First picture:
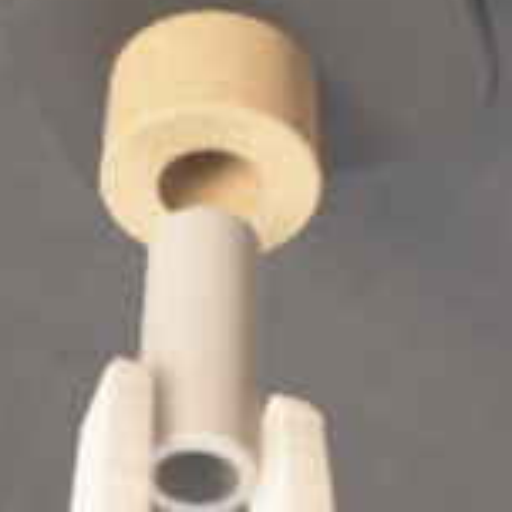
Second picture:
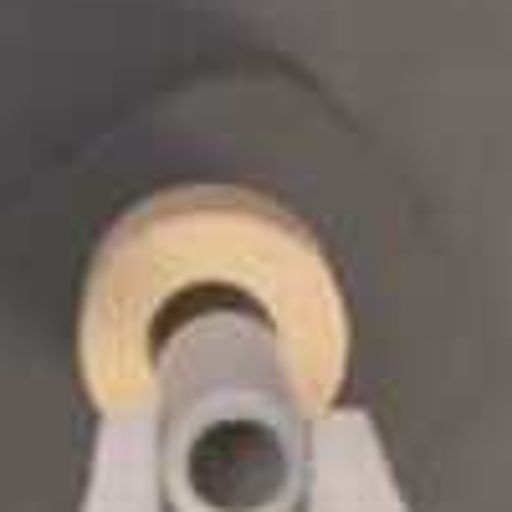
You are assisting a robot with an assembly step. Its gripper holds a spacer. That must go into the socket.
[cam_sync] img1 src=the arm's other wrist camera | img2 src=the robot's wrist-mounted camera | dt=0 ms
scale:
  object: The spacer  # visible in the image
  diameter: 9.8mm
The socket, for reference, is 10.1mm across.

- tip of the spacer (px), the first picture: [205, 246]
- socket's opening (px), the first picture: [210, 188]
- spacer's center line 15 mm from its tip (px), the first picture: [199, 401]
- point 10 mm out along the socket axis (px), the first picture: [208, 279]
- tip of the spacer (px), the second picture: [222, 377]
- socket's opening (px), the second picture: [212, 344]
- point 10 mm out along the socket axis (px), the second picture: [215, 378]
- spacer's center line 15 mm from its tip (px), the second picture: [232, 437]
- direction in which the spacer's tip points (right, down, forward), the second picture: [-0.01, -0.30, 0.95]
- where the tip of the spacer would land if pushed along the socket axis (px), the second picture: [220, 353]
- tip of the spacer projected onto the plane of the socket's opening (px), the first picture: [206, 181]
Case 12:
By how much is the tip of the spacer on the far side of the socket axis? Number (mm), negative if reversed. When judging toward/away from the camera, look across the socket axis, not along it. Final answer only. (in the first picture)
-0.8
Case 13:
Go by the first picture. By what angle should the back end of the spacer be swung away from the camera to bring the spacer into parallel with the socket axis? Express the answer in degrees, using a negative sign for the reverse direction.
1
